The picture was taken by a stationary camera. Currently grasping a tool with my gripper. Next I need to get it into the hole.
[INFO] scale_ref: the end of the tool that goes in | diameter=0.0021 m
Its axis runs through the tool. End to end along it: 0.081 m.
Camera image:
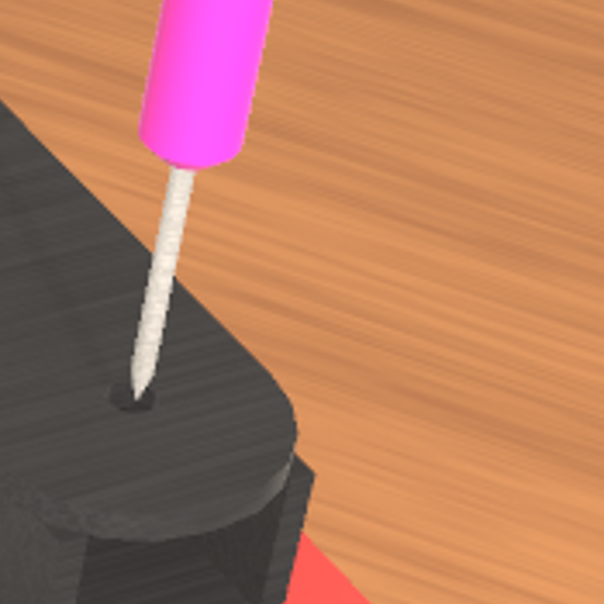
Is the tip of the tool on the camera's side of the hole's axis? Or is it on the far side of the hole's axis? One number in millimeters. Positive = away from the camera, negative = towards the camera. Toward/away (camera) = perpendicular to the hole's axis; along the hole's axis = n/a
-5.3
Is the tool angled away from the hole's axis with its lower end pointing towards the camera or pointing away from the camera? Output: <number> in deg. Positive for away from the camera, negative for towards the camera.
0
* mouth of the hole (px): [131, 397]
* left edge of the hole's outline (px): [106, 392]
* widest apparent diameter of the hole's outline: 52 px
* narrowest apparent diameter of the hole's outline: 31 px
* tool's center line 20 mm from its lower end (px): [171, 226]
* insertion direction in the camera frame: [-0.03, 0.77, 0.64]
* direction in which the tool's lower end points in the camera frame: [-0.03, 0.77, 0.64]
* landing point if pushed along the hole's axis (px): [130, 430]
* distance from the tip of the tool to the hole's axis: 5.3 mm
